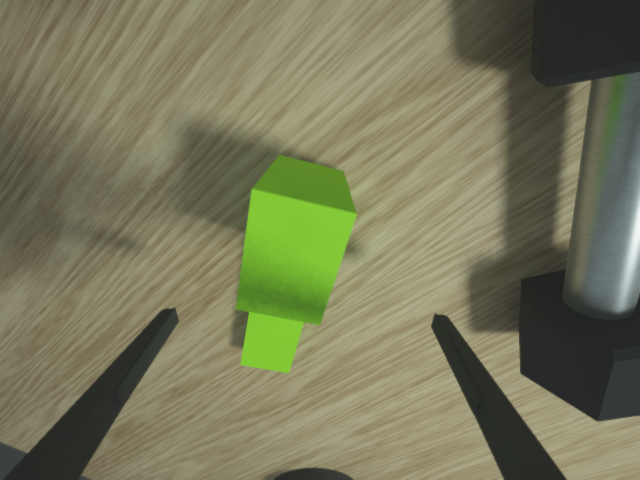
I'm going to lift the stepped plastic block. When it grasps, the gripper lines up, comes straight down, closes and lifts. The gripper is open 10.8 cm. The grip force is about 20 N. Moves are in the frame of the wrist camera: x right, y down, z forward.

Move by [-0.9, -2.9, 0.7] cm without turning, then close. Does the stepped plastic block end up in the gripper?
Yes.

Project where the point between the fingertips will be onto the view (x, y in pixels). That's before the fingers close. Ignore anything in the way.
[287, 247]

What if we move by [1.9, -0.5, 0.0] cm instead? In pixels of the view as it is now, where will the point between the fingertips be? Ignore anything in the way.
[349, 305]

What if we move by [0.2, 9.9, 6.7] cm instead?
[314, 436]

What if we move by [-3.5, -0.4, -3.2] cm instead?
[185, 332]

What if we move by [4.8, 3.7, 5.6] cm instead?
[385, 350]
